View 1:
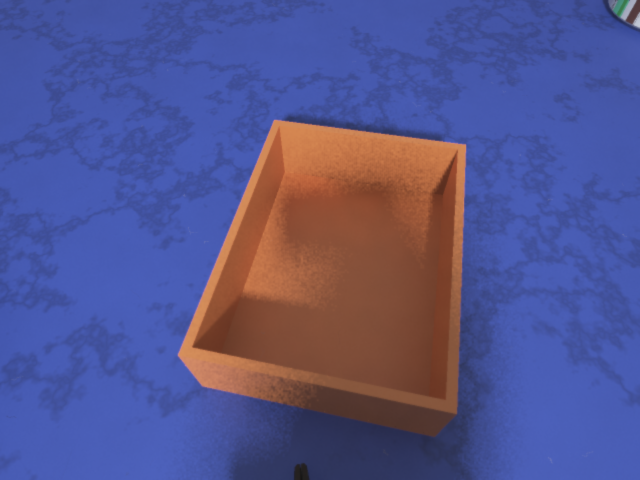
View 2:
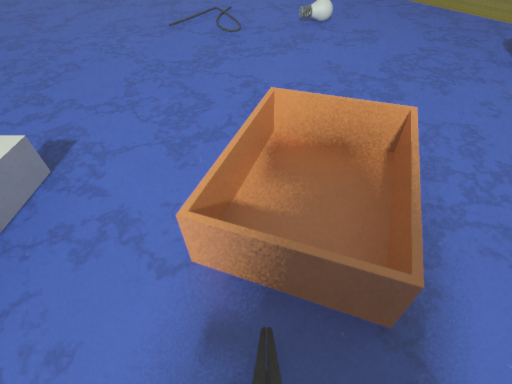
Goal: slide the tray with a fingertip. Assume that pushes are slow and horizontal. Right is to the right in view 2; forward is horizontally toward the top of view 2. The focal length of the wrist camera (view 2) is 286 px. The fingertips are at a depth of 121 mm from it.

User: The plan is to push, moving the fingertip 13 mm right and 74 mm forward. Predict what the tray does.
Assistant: It slides, and turns clockwise by about 10° (seen from above).

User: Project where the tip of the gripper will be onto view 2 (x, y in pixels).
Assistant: (284, 204)

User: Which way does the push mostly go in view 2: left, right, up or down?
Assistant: up

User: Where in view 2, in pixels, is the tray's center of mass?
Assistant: (314, 183)

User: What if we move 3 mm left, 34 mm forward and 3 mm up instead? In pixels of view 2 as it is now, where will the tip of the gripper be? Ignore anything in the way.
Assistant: (258, 260)

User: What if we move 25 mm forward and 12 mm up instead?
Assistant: (265, 266)

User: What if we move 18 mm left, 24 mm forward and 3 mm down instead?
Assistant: (229, 284)

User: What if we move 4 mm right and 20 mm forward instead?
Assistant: (274, 289)

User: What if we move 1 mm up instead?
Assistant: (266, 332)

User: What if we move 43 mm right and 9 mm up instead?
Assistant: (374, 324)
